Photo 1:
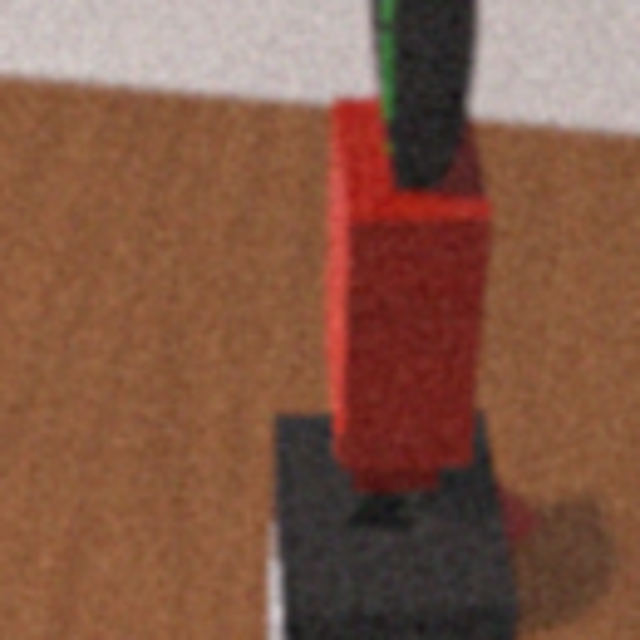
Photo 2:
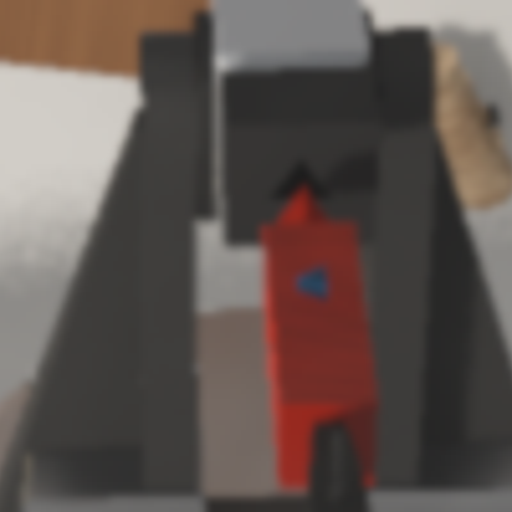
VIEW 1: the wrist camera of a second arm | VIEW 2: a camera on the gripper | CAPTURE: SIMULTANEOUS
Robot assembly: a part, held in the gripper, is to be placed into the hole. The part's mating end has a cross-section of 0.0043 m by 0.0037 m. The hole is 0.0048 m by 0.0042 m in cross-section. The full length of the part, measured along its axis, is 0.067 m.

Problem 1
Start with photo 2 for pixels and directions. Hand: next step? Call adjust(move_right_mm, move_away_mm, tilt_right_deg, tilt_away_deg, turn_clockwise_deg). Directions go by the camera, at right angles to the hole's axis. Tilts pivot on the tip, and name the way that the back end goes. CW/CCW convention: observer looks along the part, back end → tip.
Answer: adjust(0.0, 0.0, 0, 0, 0)
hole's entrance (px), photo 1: (390, 505)
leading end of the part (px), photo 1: (391, 472)
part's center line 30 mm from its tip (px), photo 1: (418, 17)
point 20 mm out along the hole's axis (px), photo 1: (405, 229)
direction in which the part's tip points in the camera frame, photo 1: [0.02, 0.83, 0.55]
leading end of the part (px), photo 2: (303, 210)
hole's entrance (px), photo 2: (300, 186)
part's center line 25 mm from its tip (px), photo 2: (331, 482)
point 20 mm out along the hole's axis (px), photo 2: (321, 390)
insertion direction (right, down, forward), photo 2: [-0.01, -0.57, 0.82]
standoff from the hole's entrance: 3 mm
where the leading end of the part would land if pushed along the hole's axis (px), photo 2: (300, 186)
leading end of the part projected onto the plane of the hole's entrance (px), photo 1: (390, 505)
